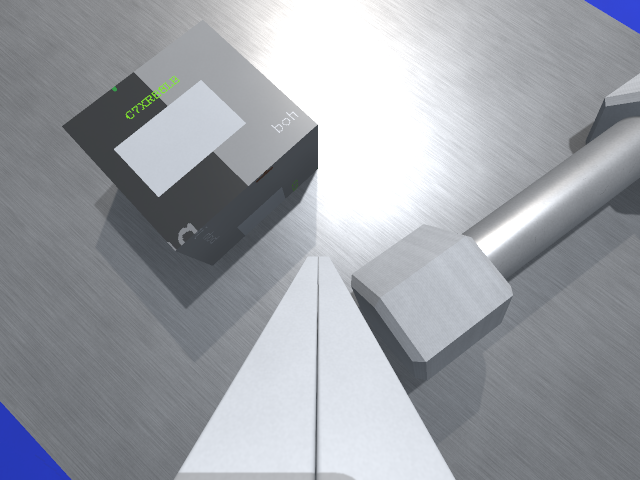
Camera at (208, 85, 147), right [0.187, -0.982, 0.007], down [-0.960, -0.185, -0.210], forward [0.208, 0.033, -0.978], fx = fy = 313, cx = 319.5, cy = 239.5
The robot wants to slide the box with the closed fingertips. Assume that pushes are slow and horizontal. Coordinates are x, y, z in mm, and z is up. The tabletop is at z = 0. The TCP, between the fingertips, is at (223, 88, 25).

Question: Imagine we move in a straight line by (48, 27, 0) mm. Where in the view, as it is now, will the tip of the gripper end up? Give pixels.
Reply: (278, 146)

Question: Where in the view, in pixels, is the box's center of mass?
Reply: (208, 150)

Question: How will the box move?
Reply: It slides, and turns counterclockwise by about 20° (seen from above).

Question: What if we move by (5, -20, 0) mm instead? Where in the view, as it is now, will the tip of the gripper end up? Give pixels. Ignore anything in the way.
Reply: (371, 267)
